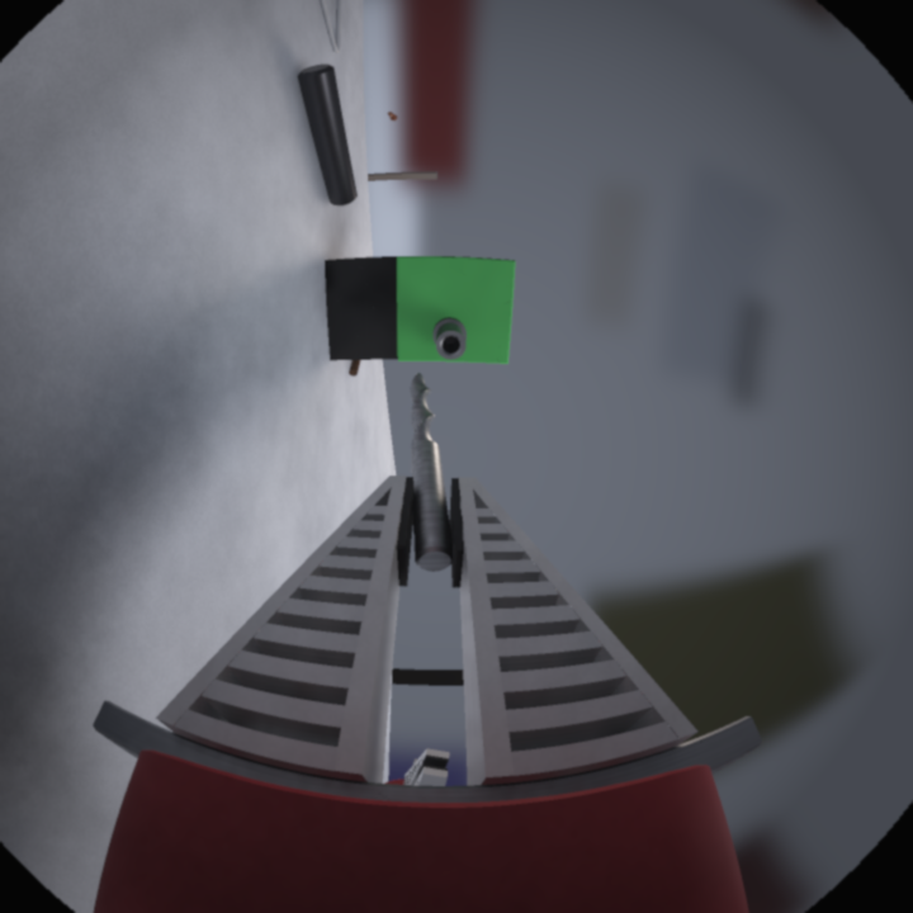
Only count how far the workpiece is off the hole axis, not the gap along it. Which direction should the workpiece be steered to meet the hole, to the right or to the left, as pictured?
It should be steered to the right.
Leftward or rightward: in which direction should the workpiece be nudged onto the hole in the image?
Rightward
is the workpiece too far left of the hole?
yes
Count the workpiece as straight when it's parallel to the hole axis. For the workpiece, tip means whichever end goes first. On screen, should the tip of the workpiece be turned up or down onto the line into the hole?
down
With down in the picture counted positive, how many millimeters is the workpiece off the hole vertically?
10.9 mm
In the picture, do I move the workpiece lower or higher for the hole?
Move it higher in the picture.
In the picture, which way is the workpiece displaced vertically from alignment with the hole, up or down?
Down
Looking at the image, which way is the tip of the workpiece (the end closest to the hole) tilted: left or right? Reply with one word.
left
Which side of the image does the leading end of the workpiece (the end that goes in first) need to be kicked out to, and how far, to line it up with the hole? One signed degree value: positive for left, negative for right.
-4°
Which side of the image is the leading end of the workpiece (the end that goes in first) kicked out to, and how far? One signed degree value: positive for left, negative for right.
4°
